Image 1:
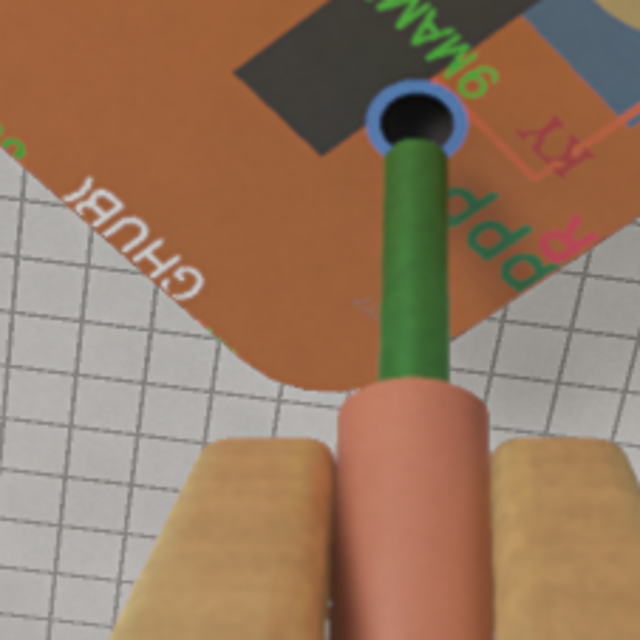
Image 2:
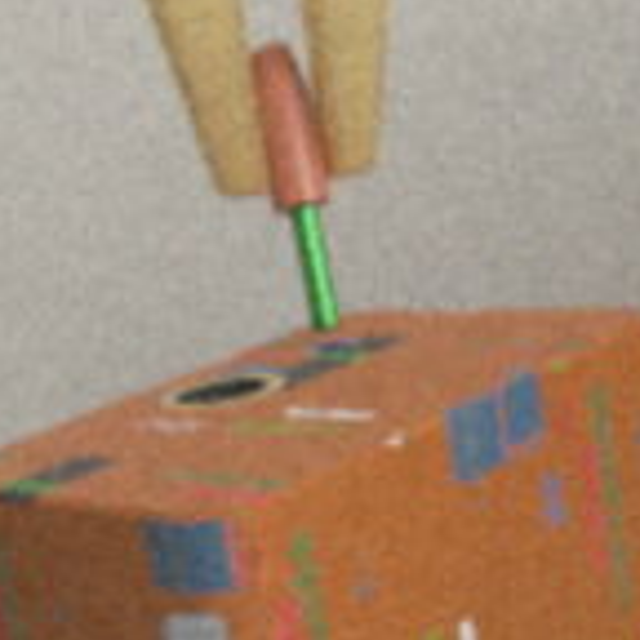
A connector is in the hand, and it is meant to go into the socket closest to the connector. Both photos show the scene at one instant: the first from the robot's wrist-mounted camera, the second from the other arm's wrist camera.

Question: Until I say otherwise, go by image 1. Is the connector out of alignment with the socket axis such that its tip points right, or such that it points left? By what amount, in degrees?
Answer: Left, 1°
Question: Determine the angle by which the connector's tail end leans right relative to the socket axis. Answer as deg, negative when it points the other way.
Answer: 1
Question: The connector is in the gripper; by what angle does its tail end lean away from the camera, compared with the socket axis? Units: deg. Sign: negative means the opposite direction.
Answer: 18
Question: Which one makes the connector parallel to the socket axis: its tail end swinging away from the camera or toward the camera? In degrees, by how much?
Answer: Toward, 18°
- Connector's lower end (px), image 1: [416, 152]
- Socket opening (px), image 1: [417, 123]
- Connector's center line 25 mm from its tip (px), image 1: [412, 542]
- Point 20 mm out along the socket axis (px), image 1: [412, 339]
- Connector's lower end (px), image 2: [327, 330]
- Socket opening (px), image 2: [330, 346]
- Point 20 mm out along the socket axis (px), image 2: [308, 207]
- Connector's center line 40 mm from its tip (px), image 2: [271, 55]
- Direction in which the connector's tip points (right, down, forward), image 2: [0.19, 0.98, -0.02]
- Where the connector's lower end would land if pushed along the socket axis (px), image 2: [329, 346]
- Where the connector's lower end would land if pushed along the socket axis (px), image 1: [416, 131]
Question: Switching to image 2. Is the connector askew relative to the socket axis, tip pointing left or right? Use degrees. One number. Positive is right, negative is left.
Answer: 2
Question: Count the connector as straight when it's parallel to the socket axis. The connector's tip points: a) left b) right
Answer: b
